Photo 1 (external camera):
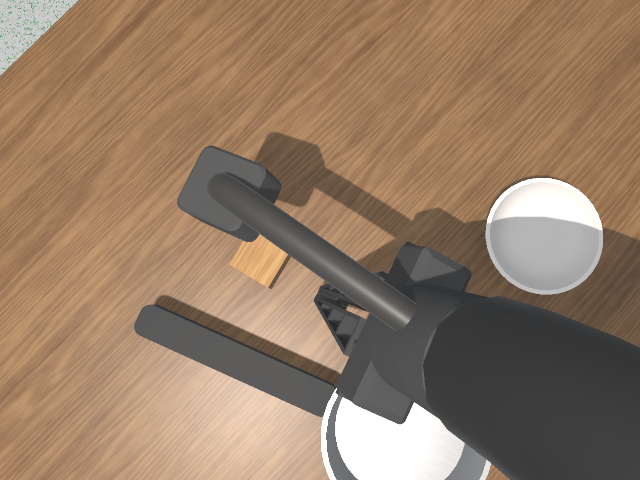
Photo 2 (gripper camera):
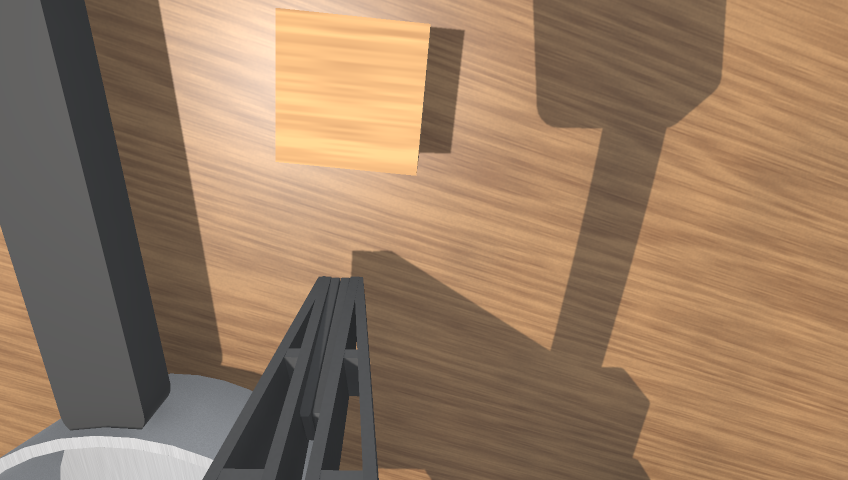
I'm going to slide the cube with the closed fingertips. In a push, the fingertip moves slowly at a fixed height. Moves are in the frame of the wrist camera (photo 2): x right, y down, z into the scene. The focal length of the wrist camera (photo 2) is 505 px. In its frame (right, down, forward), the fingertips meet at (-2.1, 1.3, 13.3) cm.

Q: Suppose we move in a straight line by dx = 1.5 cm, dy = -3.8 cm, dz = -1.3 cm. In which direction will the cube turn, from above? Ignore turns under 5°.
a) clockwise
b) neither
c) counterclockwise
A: c
